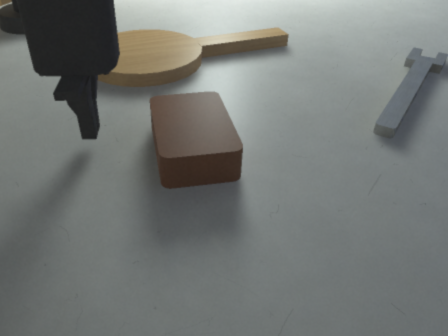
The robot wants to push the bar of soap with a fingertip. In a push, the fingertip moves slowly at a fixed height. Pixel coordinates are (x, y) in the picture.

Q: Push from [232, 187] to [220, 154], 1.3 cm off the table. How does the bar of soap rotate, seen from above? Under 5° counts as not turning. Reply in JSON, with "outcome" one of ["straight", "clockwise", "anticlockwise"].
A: {"outcome": "anticlockwise"}
